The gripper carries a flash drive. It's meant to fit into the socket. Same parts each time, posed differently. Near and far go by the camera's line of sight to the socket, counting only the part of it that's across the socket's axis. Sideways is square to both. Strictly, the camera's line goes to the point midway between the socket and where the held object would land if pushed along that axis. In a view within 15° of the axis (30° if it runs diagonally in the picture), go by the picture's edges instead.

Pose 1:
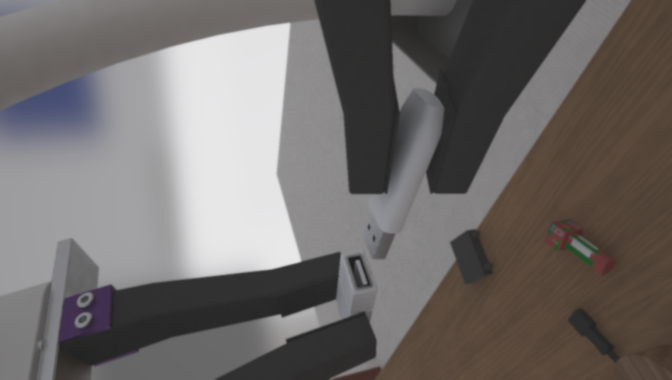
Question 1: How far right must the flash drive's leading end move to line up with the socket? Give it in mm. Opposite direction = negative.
-3.0

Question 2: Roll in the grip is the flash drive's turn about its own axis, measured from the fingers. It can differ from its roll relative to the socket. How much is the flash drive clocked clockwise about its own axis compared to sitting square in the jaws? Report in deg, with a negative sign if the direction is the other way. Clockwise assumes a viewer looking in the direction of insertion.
-13

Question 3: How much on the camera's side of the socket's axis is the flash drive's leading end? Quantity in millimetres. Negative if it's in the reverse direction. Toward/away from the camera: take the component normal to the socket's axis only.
-2.4

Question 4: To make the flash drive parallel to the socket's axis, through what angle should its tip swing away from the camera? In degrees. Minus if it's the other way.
14
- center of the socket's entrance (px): x=359, y=271
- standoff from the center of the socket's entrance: 11.7 mm

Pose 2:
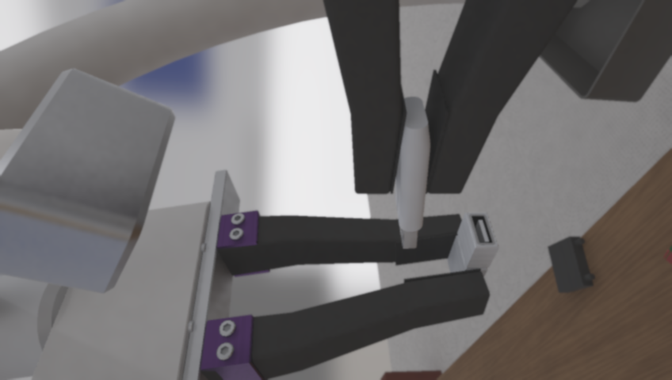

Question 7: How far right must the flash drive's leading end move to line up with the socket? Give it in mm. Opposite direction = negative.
23.0

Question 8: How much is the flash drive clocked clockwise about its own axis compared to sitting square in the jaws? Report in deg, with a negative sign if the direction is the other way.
0

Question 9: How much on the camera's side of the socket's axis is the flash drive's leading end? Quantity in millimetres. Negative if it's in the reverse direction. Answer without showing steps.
18.3

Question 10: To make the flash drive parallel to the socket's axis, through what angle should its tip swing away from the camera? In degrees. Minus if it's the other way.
-4
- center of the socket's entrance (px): x=481, y=229
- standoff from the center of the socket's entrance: 7.0 mm

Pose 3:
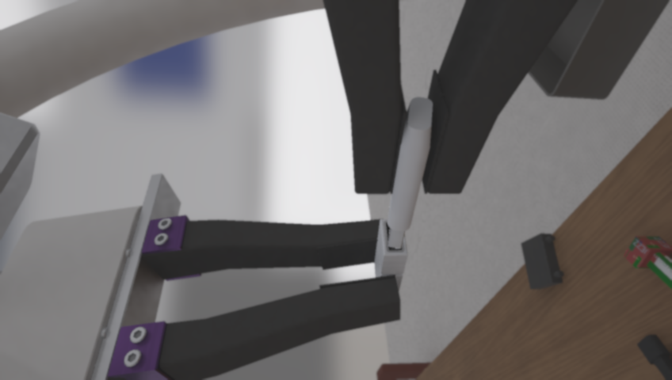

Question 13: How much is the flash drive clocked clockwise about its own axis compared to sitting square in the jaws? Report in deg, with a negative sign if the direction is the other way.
12

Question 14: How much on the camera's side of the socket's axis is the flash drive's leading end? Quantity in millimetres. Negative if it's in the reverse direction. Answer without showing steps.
5.1

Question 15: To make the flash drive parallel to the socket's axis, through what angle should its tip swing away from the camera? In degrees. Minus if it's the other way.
-1
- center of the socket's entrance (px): x=393, y=236
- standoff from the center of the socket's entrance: 9.0 mm

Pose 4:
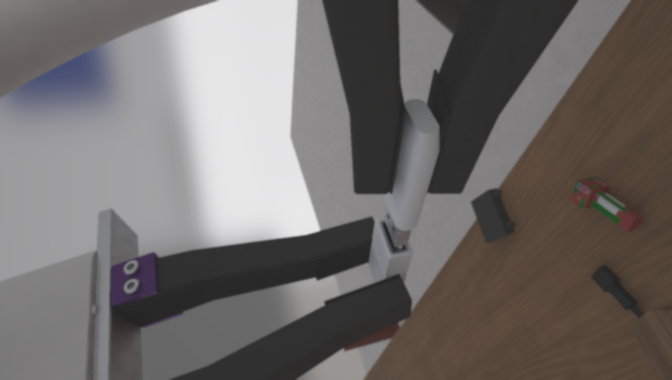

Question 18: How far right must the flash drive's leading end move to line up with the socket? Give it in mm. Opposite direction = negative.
-0.1

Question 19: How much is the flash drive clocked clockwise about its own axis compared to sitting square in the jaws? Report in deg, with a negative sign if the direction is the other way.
-13

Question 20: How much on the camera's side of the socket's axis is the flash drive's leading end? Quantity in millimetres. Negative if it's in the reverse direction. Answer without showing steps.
0.0

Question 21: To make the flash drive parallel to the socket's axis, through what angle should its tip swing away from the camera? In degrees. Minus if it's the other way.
0
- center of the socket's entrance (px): x=393, y=235
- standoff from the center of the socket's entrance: 2.9 mm

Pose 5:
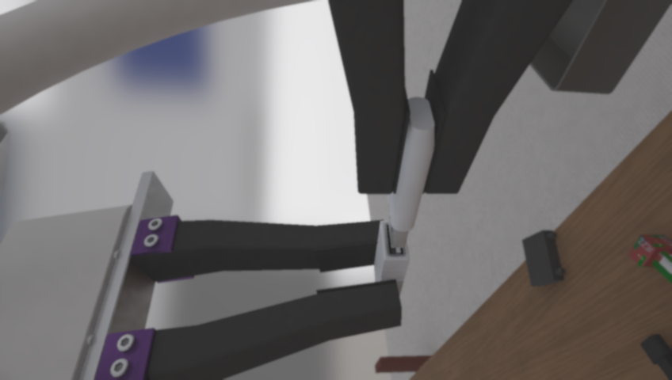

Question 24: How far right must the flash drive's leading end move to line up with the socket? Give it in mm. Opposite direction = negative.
0.0

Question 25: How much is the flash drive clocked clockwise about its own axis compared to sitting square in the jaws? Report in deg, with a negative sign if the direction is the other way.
0

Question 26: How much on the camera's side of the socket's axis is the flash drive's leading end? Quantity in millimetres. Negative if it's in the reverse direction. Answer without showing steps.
0.0

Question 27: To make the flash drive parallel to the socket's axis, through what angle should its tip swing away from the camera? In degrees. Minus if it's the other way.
0
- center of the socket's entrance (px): x=394, y=239
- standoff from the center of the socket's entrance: 3.7 mm

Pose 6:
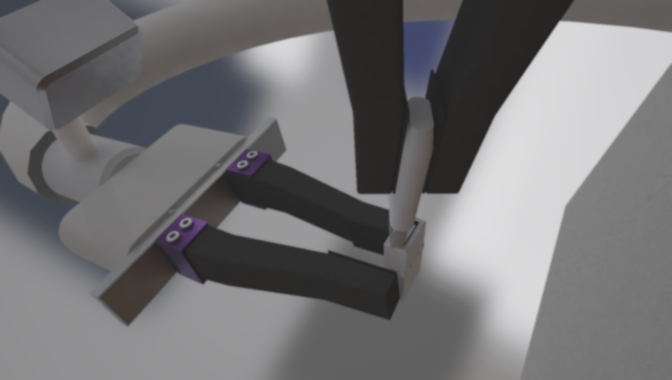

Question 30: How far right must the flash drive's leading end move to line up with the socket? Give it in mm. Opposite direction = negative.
3.2

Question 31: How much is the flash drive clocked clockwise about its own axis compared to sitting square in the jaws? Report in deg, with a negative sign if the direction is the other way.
3

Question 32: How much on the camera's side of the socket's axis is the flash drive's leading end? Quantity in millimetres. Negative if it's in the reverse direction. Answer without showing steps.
3.0

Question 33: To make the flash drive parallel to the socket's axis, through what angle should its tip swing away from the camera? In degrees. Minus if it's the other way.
-2
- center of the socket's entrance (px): x=405, y=231
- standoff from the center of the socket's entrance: 2.9 mm

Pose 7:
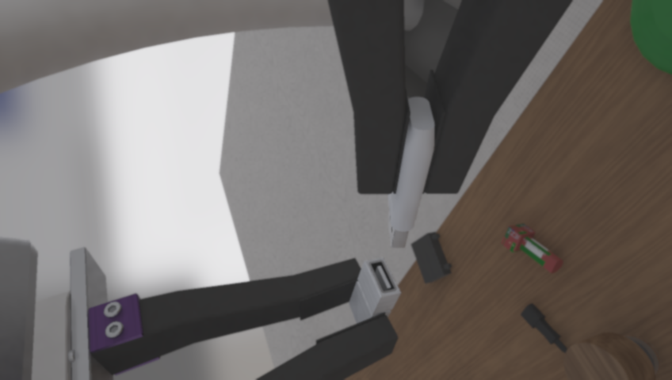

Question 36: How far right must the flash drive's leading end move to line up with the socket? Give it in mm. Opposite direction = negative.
1.7

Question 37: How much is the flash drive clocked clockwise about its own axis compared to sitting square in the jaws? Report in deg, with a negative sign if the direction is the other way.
0

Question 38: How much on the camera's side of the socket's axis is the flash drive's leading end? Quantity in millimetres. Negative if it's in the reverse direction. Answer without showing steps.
-1.4

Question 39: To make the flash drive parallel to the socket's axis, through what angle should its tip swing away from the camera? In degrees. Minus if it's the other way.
-8
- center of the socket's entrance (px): x=382, y=276
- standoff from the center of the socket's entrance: 23.3 mm

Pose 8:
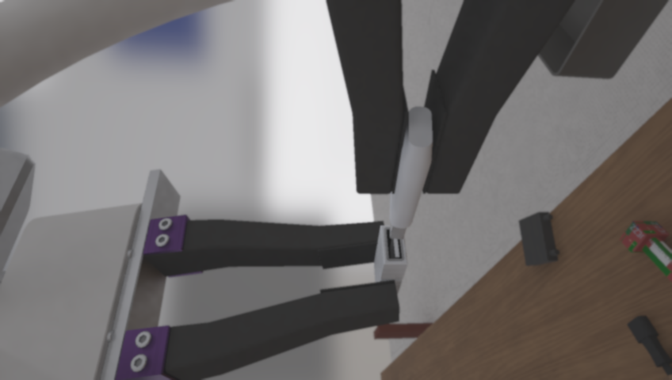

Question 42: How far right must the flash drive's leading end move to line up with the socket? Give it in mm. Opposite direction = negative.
0.7

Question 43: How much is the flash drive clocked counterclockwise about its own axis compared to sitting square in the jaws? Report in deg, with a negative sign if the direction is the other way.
-6

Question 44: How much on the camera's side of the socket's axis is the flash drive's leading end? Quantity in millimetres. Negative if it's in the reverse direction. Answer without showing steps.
-1.7

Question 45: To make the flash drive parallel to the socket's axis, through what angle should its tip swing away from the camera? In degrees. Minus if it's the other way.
-5
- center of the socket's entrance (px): x=393, y=243
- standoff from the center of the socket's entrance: 11.2 mm
